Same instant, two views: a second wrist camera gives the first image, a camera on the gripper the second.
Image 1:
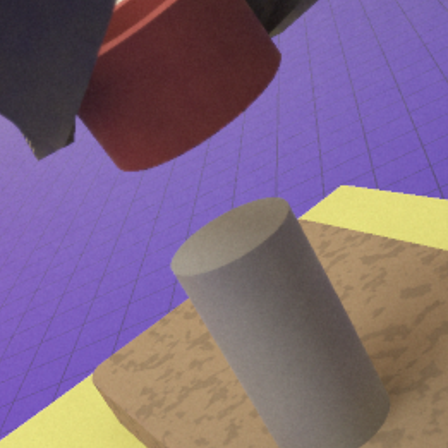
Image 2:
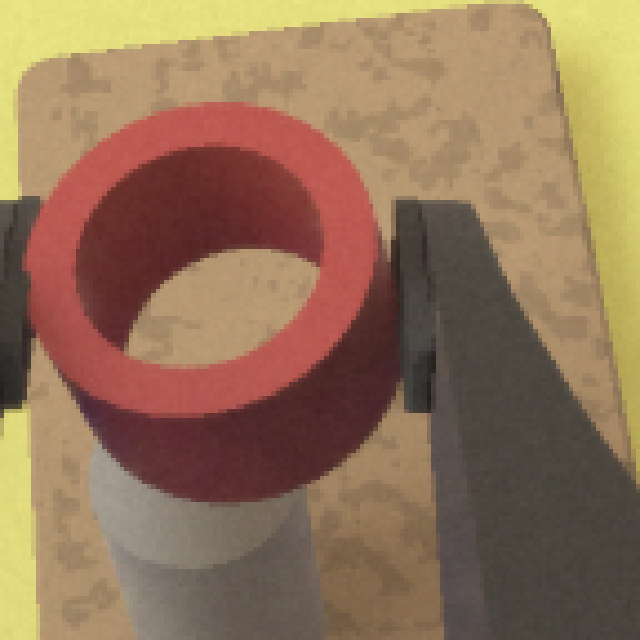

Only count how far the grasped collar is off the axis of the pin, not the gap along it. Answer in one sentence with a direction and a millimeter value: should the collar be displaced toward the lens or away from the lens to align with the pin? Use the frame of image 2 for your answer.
It should be displaced 0.7 mm toward the lens.

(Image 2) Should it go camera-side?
Yes.

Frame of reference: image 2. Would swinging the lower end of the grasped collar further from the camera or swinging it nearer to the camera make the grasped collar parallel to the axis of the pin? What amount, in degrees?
nearer, 1.2°

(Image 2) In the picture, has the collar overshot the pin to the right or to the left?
It has overshot to the right.

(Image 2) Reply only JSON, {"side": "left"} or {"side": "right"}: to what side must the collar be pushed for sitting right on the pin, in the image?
{"side": "left"}

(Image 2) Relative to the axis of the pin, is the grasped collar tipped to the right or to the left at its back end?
left
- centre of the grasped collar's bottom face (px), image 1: x=198, y=108
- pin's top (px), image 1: x=229, y=235
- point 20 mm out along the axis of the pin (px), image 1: x=144, y=90
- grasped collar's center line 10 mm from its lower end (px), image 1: x=148, y=40
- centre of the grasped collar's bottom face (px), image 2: x=241, y=352
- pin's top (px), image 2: x=194, y=471
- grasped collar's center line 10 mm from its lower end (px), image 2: x=210, y=282
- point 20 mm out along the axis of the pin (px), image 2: x=161, y=334
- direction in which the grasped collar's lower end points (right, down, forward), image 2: [0.20, 0.52, 0.83]
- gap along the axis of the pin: 14.4 mm
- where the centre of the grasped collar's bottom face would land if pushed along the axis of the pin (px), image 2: x=259, y=449
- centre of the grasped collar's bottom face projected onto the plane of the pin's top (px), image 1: x=256, y=210
